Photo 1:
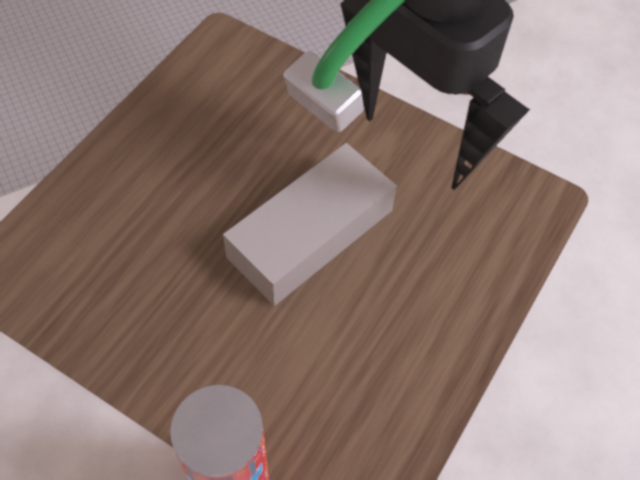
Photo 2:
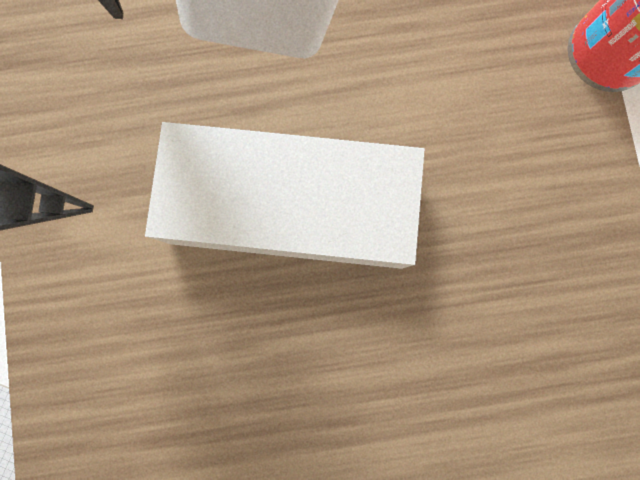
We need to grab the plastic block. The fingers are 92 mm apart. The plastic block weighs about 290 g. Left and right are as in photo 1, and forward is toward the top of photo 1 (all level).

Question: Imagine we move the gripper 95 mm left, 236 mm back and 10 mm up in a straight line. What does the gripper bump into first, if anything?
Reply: Nothing
